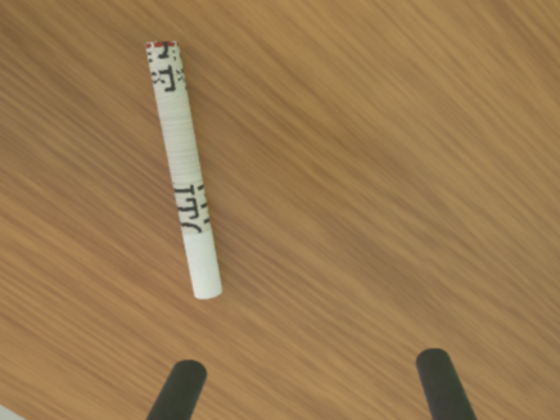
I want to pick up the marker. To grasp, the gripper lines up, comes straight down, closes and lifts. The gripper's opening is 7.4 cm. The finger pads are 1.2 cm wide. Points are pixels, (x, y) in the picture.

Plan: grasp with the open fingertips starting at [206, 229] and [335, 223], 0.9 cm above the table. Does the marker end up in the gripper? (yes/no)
no
